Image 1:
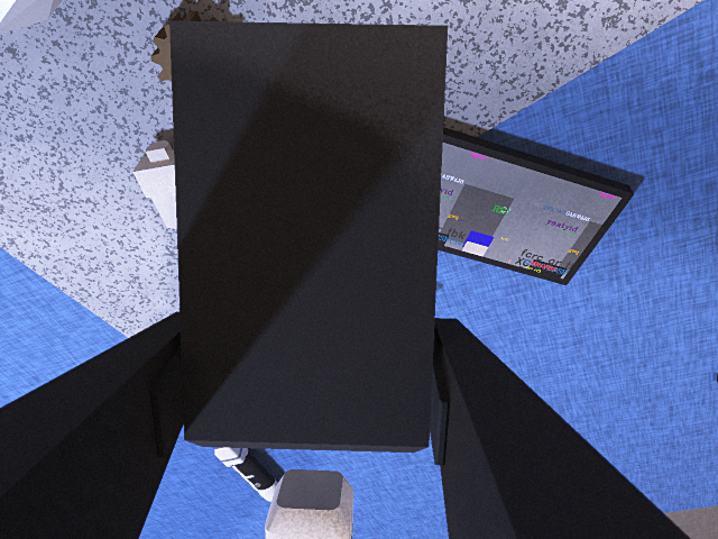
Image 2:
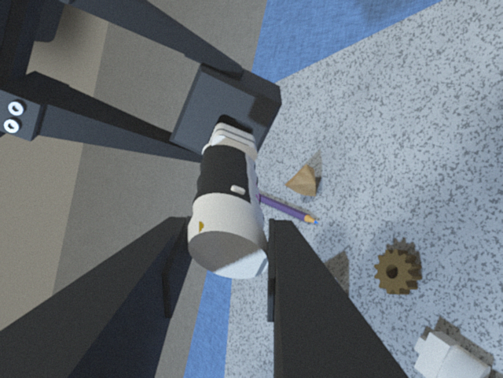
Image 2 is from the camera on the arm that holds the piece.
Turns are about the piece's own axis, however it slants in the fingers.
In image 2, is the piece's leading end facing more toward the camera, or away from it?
Away

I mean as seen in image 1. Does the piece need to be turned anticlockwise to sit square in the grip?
No

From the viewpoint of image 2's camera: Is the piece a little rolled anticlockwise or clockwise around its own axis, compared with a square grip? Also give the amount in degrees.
23.0 degrees clockwise
